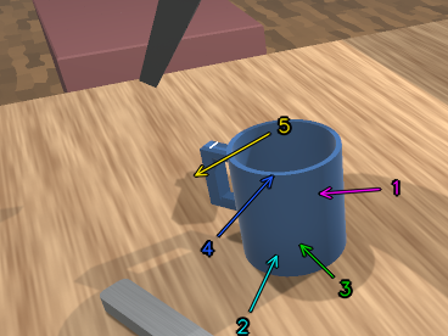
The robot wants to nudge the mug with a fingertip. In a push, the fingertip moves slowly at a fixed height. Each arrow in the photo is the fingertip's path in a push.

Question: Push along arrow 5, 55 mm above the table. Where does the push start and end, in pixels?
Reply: From (269, 133) to (196, 175)

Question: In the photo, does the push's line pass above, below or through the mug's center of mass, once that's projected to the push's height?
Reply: Above it

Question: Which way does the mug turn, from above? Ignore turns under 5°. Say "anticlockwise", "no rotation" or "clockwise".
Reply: anticlockwise
